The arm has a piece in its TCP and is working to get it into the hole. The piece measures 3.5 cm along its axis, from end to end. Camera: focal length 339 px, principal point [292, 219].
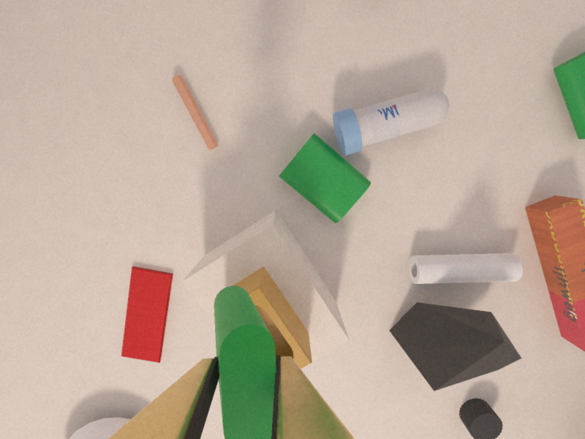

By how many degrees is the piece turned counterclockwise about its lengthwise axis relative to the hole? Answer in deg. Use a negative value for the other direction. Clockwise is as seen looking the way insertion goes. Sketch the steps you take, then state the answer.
Across its leading end, its midline runs from [215, 331] to [252, 326]
Matched to the hole, that would run from [218, 340] to [249, 317]
So it's rolled about 31° clockwise
Answer: -31
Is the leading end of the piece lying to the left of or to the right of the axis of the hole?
left
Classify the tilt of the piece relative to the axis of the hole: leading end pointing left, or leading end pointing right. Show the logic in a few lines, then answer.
Leading end at [233, 328]
30 mm back along its center line: [246, 378]
If it were straight, that would be at [211, 401]
The difference has a component of 30.0 px right
At about 4.86 px/mm, that's 30.0 / 4.86 = 6.2 mm
Its back end leans asin(6.2 / 30) = 12° that way, so its leading end points left
Answer: left
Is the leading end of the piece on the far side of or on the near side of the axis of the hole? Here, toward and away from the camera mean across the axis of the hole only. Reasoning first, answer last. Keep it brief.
Leading end at [233, 328], hole at [263, 339]
Gap along the axis ≈ 14.1 mm
Pushed straight in, it lands at [240, 307]
Its miss has a component of 26.3 px to the near side
Scale that way ≈ 2.76 px/mm
Offset = 26.3 / 2.76 = 9.5 mm
Answer: near side
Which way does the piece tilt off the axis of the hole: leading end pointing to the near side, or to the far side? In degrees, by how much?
11° to the far side
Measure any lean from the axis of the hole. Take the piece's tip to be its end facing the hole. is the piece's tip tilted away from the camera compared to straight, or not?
yes
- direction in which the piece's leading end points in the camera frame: [-0.26, -0.03, 0.97]
